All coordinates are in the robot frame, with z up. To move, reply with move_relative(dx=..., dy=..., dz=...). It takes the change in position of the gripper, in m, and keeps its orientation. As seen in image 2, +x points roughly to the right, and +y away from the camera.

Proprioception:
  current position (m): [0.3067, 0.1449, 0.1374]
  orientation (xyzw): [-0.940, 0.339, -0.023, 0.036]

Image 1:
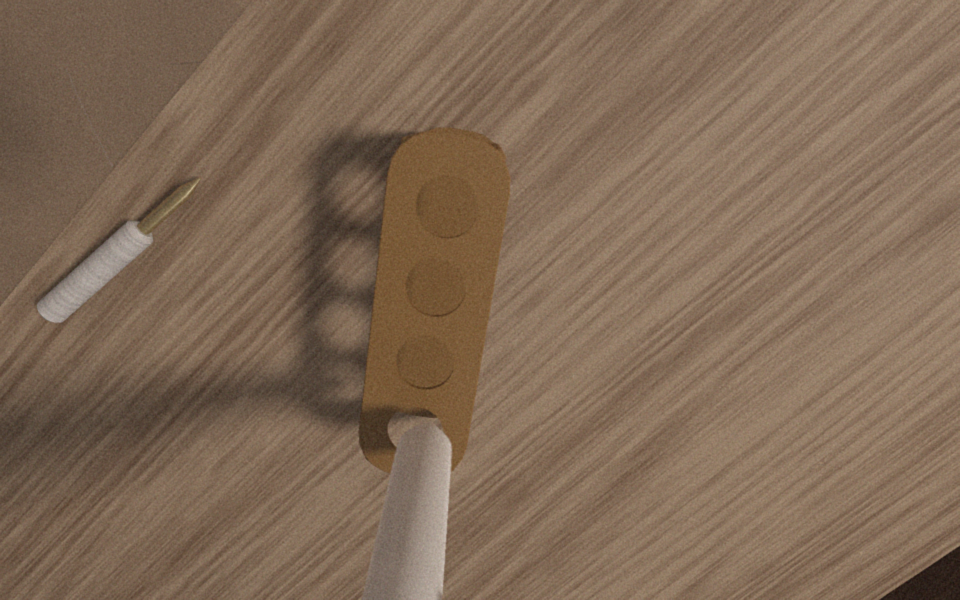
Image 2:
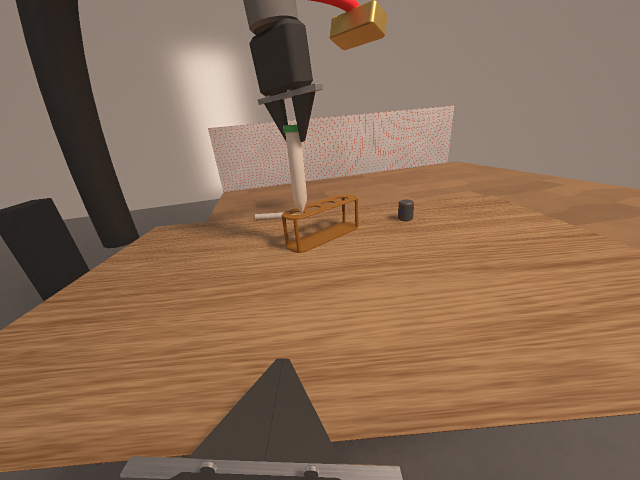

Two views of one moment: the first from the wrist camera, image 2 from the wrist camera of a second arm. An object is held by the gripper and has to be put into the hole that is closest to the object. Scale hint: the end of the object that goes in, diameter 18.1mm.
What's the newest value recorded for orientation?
[-0.940, 0.339, -0.023, 0.036]
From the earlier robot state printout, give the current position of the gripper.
[0.3067, 0.1449, 0.1374]
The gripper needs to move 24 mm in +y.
move_relative(dx=0.0000, dy=0.0240, dz=0.0000)
